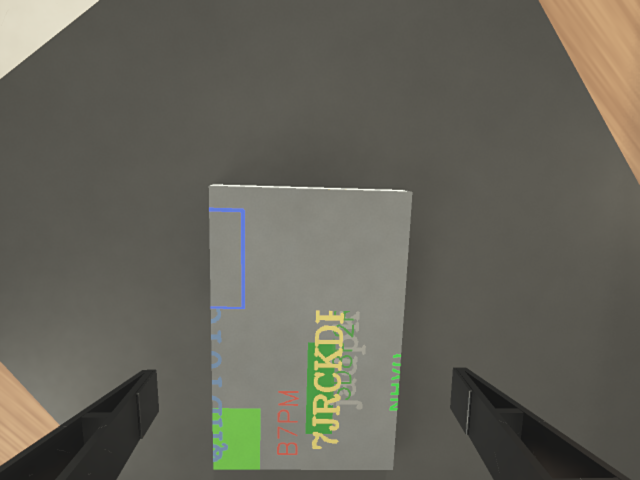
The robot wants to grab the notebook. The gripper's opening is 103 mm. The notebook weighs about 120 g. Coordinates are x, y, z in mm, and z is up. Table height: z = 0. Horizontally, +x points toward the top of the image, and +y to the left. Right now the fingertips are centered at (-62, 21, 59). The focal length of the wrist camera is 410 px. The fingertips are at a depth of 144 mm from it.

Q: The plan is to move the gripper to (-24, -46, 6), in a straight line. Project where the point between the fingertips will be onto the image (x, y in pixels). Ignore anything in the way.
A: (449, 251)

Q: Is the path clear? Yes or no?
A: No

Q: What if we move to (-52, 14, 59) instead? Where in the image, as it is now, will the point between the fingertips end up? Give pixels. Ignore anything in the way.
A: (326, 361)

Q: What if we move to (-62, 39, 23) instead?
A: (264, 346)

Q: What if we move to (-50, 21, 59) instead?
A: (307, 357)

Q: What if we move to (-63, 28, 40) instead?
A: (289, 363)

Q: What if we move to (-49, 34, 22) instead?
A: (276, 316)

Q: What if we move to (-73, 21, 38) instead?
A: (306, 384)

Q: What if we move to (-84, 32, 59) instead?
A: (275, 444)

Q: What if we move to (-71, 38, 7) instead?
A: (271, 348)
